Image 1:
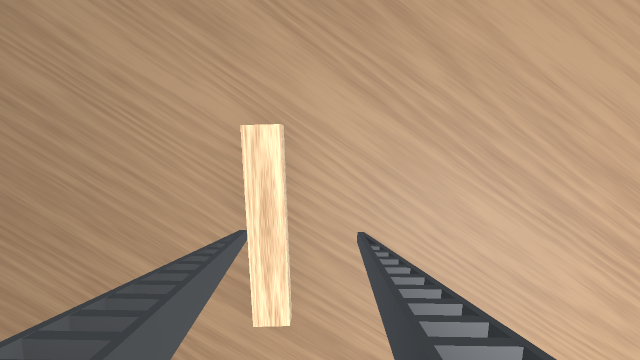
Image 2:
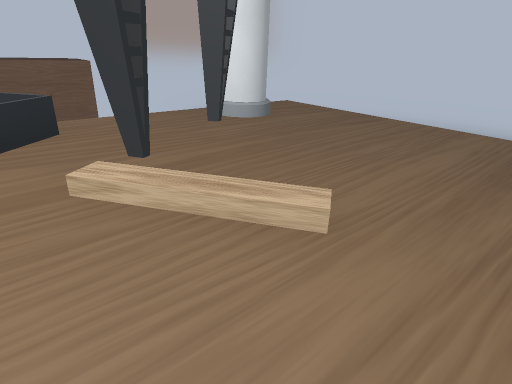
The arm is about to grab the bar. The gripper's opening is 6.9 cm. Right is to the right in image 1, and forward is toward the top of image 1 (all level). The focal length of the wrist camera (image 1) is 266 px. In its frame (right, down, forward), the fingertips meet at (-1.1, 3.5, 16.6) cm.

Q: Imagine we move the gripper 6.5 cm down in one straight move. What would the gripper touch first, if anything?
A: The bar
